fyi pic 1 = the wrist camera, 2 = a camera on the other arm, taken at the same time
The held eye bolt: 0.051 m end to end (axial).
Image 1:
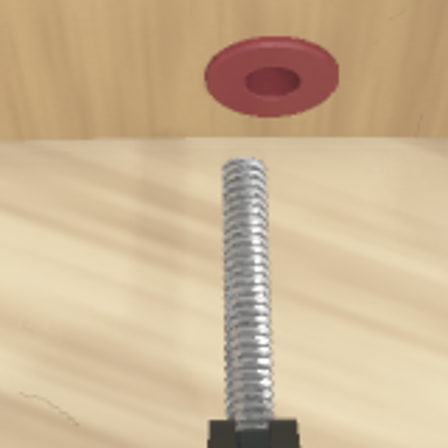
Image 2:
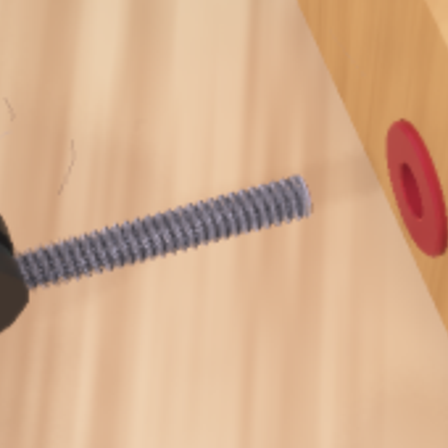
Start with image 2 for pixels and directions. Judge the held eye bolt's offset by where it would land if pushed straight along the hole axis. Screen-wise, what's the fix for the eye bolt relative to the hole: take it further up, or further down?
Take it further down on the screen.

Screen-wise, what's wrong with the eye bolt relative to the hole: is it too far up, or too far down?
It's too far up on the screen.

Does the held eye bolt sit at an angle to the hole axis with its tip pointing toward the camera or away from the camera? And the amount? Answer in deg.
3° away

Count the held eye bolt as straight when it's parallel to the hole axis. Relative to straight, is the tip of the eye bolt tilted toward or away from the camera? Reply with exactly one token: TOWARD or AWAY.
AWAY

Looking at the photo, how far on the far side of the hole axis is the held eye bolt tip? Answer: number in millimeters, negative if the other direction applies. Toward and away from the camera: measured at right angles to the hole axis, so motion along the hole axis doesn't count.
2

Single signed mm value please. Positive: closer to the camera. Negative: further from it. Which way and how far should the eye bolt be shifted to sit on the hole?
2

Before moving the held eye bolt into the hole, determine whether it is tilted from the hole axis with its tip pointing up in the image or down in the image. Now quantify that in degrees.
2° down

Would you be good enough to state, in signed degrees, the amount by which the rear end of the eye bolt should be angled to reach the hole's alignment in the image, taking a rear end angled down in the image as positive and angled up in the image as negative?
+2°
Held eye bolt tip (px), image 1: (244, 167)
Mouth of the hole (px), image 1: (272, 83)
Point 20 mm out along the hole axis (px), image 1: (278, 241)
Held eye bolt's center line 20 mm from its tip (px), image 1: (248, 332)
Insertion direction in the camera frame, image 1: [-0.03, -0.91, 0.41]
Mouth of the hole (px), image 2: (410, 191)
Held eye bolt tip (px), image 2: (304, 195)
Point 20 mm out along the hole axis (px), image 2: (234, 246)
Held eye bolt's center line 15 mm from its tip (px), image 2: (170, 232)
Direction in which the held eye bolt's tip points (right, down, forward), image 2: [0.94, -0.28, 0.21]
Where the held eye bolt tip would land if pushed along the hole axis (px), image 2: (398, 166)
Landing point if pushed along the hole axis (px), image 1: (242, 84)

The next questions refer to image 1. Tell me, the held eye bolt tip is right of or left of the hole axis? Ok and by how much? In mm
3 mm left
